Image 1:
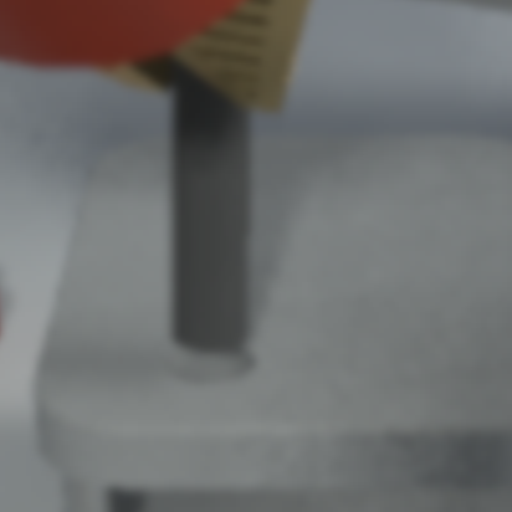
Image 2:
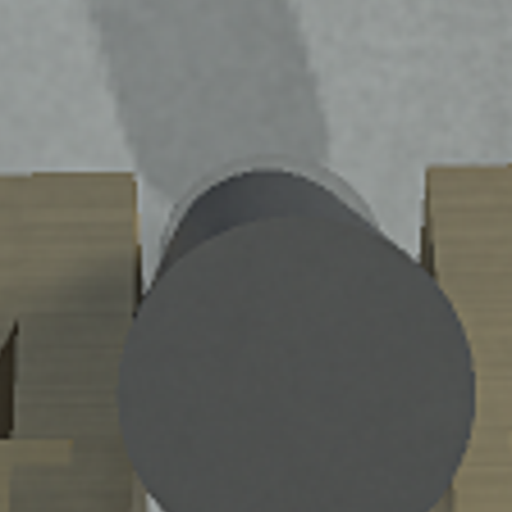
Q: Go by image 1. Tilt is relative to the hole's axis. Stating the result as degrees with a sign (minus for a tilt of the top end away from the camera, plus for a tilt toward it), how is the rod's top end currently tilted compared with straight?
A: -2°
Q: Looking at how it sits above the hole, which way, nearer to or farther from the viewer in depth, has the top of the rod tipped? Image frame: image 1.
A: Away from the viewer
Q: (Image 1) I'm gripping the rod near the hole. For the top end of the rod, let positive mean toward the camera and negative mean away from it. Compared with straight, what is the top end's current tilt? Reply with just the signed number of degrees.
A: -2
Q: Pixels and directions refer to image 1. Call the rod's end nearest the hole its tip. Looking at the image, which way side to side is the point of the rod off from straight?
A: Left
